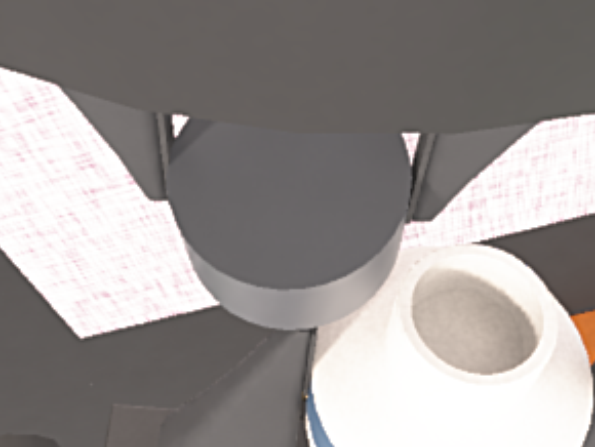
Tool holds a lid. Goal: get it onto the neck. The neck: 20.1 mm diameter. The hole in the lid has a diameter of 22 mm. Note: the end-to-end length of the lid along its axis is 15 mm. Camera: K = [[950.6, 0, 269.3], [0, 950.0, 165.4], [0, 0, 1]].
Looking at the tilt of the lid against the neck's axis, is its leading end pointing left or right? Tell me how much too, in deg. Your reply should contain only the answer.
2 degrees right

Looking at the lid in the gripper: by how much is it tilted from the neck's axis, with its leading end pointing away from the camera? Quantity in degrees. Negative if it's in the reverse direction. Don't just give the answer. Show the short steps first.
Leading end at [292, 224]
10 mm back along its center line: [289, 190]
If it were straight, that would be at [296, 178]
The difference has a component of 12.5 px towards the camera
At about 7.47 px/mm, that's 12.5 / 7.47 = 1.7 mm
Its tail end leans asin(1.7 / 10) = 10° that way, so its leading end points away from the camera
Final answer: 10

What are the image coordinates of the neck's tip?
[477, 312]

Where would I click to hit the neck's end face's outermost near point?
[464, 382]

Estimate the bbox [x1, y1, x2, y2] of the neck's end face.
[400, 245, 555, 385]

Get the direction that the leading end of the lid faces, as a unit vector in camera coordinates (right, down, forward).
[0.06, 0.44, 0.90]

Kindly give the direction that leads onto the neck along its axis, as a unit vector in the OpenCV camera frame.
[-0.02, 0.57, 0.82]

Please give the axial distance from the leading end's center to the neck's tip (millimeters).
7.8

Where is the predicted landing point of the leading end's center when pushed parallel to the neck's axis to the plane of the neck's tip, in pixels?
[290, 256]
